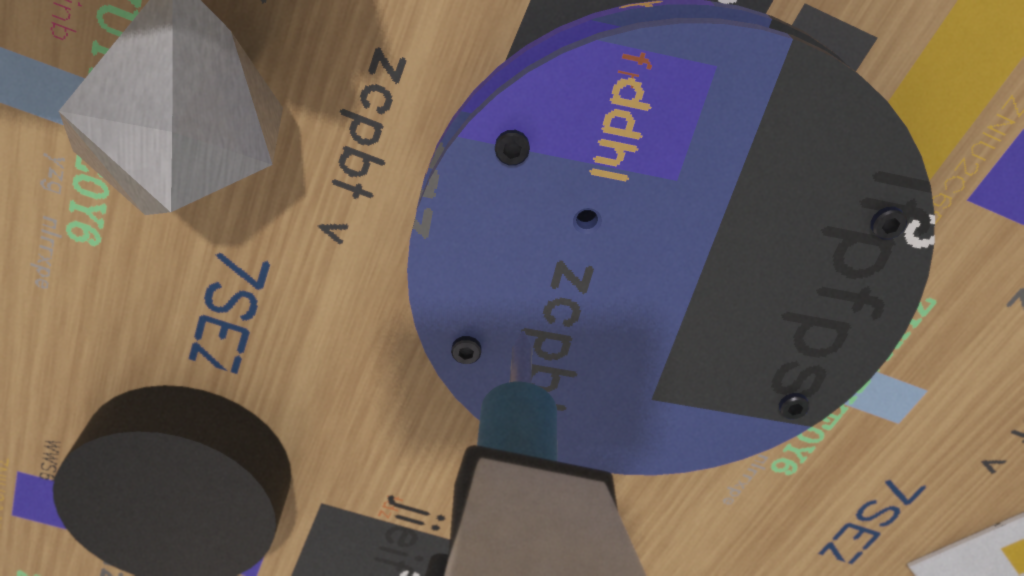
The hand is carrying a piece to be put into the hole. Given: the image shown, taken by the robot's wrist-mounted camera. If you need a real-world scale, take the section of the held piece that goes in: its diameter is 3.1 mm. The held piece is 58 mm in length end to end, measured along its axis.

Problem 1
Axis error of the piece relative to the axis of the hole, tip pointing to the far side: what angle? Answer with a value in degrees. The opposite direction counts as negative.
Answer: -0.1
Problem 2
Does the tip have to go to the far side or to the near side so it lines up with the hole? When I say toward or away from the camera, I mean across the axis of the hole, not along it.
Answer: near side
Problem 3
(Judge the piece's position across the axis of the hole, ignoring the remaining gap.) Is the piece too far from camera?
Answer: Yes
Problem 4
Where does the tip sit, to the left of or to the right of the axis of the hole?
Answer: left
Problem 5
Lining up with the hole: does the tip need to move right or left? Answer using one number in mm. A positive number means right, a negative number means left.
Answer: 11.8
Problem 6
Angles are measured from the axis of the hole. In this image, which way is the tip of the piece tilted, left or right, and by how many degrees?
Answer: Right, 2.4 degrees
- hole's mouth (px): (587, 221)
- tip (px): (523, 331)
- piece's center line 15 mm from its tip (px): (519, 394)
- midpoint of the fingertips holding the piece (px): (512, 532)
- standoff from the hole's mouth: 18.5 mm
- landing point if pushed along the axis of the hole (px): (521, 270)
